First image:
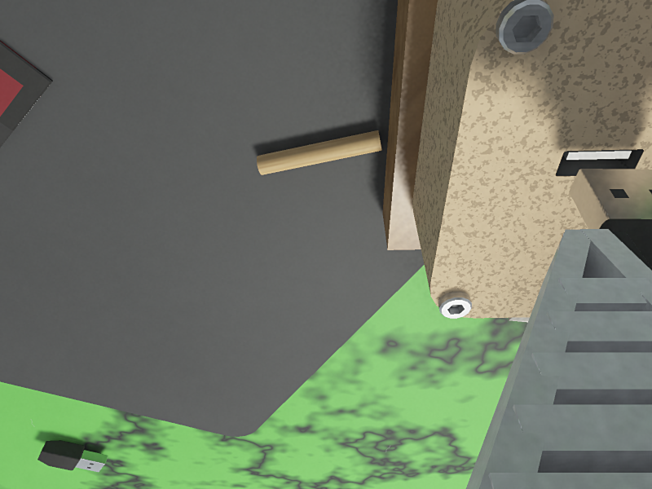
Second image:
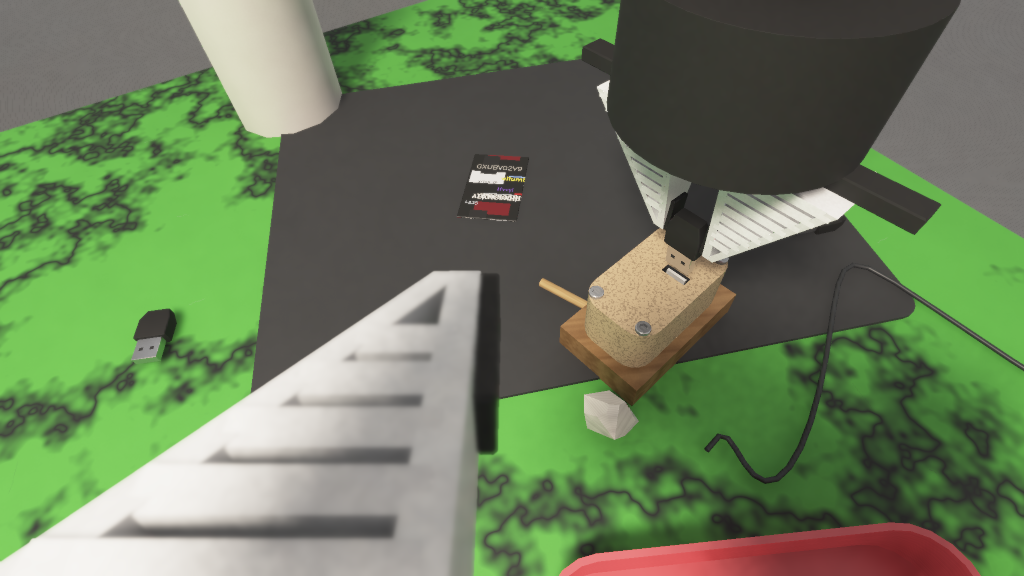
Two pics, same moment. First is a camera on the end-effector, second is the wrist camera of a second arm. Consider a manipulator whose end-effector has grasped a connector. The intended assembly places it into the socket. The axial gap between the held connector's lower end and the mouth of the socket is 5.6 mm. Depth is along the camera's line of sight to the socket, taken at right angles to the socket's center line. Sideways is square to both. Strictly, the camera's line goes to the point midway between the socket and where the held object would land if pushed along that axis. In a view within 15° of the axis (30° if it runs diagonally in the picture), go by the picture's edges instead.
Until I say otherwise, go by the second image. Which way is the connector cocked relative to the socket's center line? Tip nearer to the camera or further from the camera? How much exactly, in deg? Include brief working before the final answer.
If it were straight, the connector would be seen about 42° from end-on
It's seen about 40° from end-on
Its back end leans 42 - 40 = 2° nearer to the camera, so its tip points further from the camera
So: 2° further

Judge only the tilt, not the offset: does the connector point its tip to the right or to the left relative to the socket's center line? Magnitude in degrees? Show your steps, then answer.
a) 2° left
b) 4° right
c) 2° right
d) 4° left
Tip at (679, 265)
20 mm back along its center line: (687, 234)
If it were straight, that would be at (689, 233)
The difference has a component of 1.8 px to the left
At about 2.57 px/mm, that's 1.8 / 2.57 = 0.7 mm
Its back end leans asin(0.7 / 20) = 2° that way, so its tip points to the right
So: c

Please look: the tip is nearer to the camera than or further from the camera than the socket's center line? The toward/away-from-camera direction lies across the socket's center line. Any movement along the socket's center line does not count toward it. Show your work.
The second image: tip at (679, 265), socket at (675, 274)
The first image: tip at (614, 180), socket at (598, 163)
Let g be the gap along the axis, d the offset away from the second image's camera, and s the offset to the right in the second image
s ≈ 0.0 mm
In the second image it looks 4.3 mm out along the axis: 0.65 g + 0.76 d = 4.3
In the first image it looks 3.3 mm out along the axis: 0.69 g - 0.68 d + 0.25 s = 3.3
Solving: g = 5.6 mm, d = 0.9 mm
So: Further

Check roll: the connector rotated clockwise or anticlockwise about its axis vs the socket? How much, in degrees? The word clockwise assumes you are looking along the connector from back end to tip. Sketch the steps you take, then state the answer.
Across its tip, its midline runs from (668, 257) to (690, 272)
Matched to the socket, that would run from (667, 257) to (690, 272)
So it's rolled about 1° clockwise
So: 1° clockwise
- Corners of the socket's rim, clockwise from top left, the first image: (564, 151), (645, 149), (632, 174), (554, 176)
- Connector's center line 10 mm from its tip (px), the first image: (645, 228)
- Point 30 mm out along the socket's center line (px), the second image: (691, 227)
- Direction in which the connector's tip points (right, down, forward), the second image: [0.09, 0.59, 0.80]
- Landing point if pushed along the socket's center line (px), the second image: (676, 273)
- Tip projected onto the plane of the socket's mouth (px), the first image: (598, 159)
